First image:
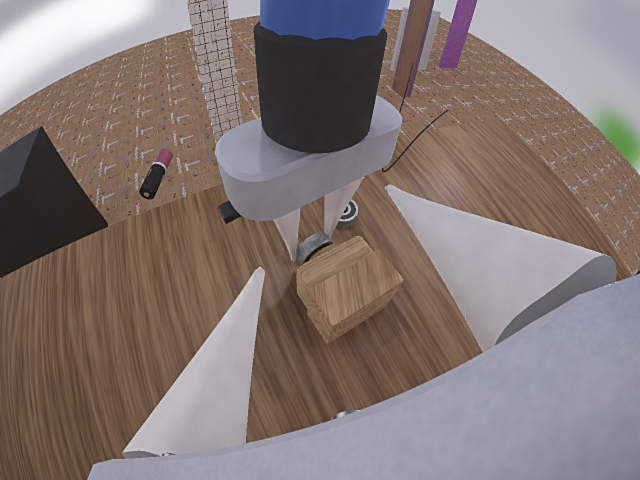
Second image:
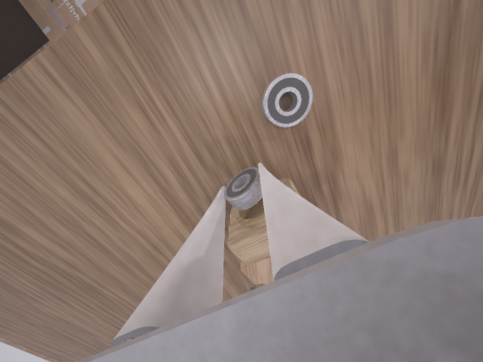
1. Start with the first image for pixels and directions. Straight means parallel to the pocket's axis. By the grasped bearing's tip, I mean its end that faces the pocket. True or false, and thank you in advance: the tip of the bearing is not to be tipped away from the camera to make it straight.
True
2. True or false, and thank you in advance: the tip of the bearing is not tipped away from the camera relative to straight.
False
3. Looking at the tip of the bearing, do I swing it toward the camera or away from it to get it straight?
Toward
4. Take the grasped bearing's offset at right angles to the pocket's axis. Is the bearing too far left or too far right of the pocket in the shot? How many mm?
Left, 1.7 mm
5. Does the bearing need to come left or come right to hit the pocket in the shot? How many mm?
Right, 1.7 mm
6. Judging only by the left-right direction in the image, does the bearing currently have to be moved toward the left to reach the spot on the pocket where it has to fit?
No
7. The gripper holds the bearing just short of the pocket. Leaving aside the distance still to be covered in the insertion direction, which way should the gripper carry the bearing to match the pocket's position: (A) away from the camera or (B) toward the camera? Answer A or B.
B
